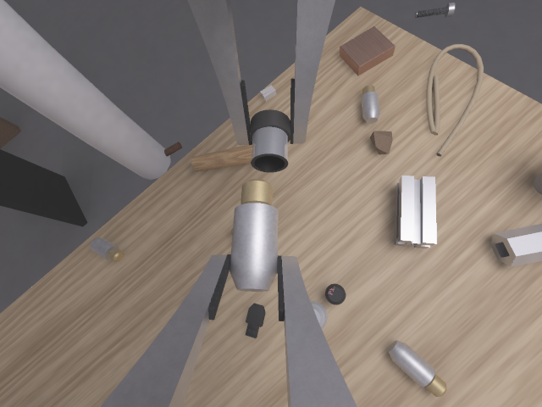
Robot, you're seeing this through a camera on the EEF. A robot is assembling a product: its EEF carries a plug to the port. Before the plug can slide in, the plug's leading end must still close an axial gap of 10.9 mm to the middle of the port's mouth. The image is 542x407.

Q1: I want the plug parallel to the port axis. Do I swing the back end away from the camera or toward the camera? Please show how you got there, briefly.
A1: Tip at (257, 183)
30 mm back along its center line: (254, 246)
If it were straight, that would be at (255, 246)
The difference has a component of 0.5 px toward the camera
At about 0.46 px/mm, that's 0.5 / 0.46 = 1.1 mm
Its back end leans asin(1.1 / 30) = 2° that way, so its tip points away from the camera
Answer: away

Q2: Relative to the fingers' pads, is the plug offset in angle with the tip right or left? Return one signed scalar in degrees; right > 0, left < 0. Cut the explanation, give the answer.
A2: 0

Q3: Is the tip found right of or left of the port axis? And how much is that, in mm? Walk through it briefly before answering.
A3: Tip at (257, 183), port at (269, 163)
Gap along the axis ≈ 10.9 mm
Pushed straight in, it lands at (258, 163)
Its miss has a component of 11.2 px left
Scale that way ≈ 2.05 px/mm
Offset = 11.2 / 2.05 = 5.5 mm
Answer: left, 5.5 mm
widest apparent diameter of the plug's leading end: 21 px
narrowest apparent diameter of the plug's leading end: 10 px
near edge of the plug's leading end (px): (257, 178)
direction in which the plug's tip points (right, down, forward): [0.02, -0.92, 0.39]
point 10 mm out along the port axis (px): (269, 182)
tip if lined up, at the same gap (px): (269, 184)
